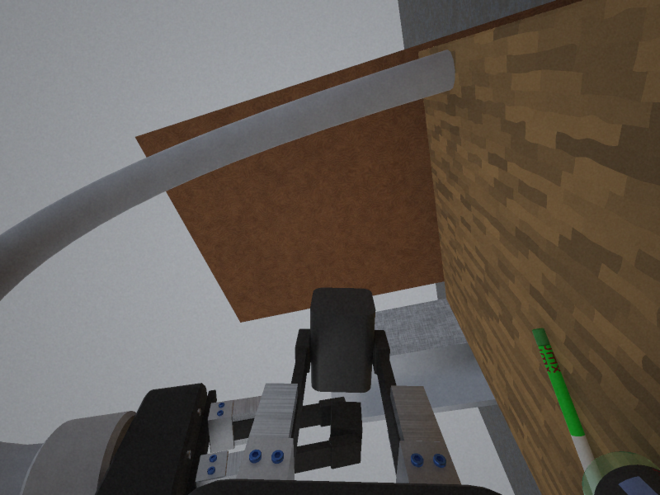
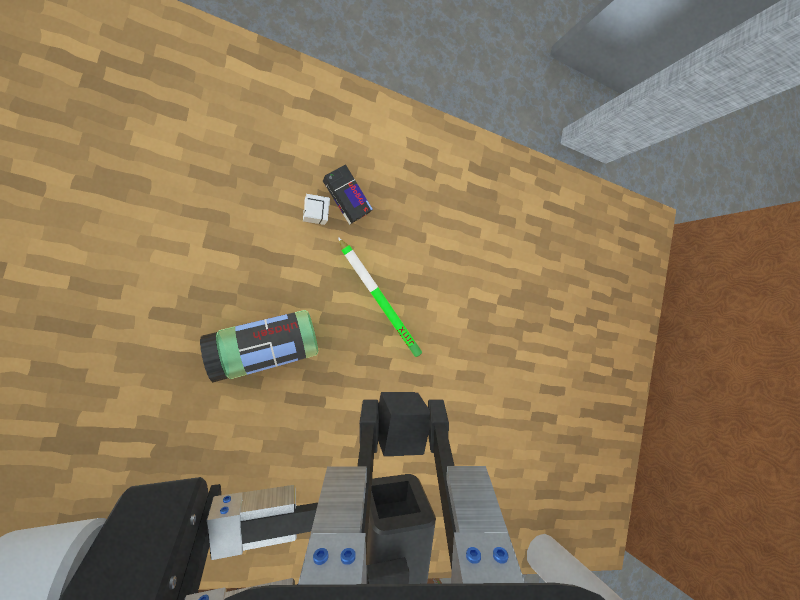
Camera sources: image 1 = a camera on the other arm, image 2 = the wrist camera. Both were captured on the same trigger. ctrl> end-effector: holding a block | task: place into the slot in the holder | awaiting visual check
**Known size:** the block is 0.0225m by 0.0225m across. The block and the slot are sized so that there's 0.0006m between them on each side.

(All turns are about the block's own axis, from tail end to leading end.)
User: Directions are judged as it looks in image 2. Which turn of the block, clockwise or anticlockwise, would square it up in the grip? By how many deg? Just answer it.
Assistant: clockwise, 16°
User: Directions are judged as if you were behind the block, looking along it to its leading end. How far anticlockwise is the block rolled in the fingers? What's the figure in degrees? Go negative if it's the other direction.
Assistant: 16
